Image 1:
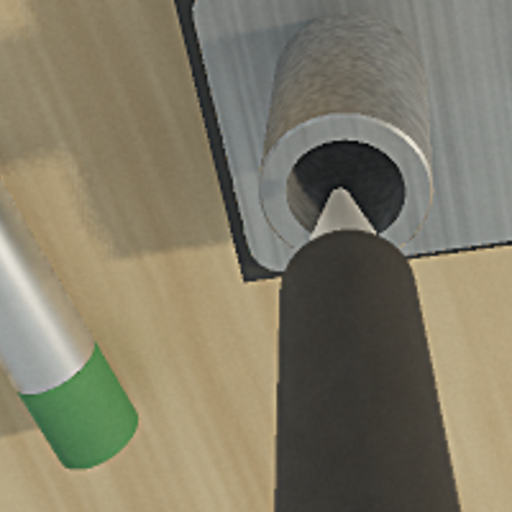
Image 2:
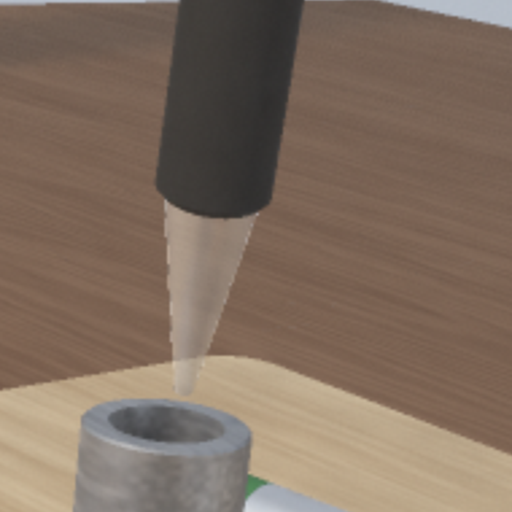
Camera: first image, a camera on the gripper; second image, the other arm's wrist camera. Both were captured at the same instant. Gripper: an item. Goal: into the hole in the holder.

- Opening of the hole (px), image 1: [345, 192]
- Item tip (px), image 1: [339, 197]
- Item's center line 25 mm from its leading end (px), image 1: [347, 286]
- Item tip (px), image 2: [183, 391]
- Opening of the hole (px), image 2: [166, 424]
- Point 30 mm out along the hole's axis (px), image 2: [191, 184]
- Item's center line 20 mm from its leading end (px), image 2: [205, 242]
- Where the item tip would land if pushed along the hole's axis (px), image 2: [179, 430]
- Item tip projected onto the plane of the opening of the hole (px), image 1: [341, 175]
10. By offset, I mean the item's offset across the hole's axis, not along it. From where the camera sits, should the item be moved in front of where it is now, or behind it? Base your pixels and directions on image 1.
behind
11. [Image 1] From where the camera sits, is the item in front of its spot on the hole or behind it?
in front
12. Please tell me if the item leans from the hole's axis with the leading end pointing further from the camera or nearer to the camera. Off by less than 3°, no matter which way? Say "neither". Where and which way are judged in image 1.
Further
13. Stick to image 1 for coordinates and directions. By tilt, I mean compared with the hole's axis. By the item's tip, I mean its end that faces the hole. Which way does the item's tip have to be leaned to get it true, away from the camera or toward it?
Toward
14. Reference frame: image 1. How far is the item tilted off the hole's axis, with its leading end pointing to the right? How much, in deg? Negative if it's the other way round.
-2.9
